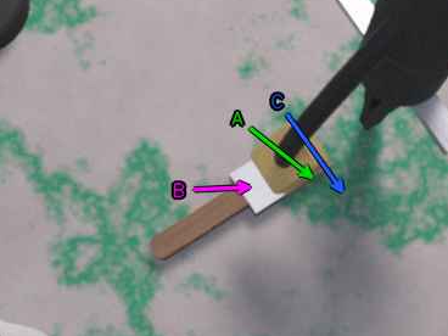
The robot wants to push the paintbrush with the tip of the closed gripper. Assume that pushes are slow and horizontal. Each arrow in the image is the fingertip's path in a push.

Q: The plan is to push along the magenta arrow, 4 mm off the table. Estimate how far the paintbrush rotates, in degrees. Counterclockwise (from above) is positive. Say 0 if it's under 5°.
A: 0
